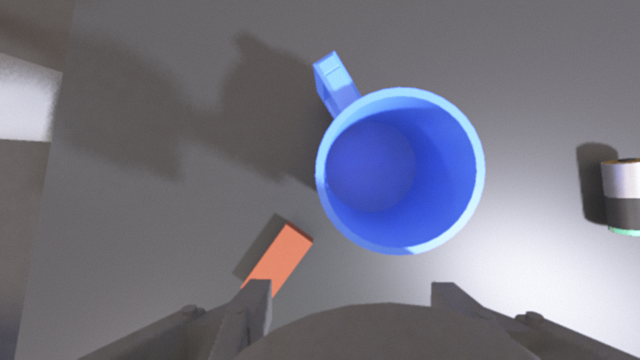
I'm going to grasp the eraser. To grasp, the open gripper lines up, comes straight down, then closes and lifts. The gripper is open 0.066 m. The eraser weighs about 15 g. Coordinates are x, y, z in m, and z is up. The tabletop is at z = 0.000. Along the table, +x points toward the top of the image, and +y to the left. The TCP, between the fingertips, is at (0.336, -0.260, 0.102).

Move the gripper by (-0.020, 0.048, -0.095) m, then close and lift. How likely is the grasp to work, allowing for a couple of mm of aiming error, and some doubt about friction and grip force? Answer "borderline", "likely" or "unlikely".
likely
